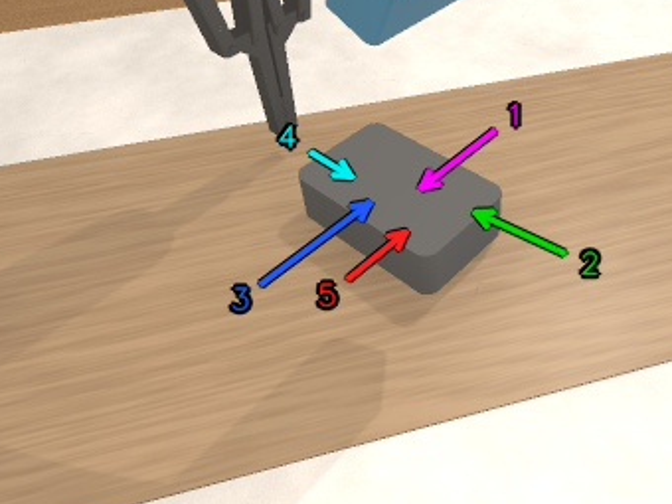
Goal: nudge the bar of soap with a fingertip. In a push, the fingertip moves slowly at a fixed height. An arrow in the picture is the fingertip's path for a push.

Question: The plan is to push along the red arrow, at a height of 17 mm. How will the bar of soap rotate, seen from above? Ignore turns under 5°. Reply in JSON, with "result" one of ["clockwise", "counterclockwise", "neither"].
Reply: {"result": "counterclockwise"}
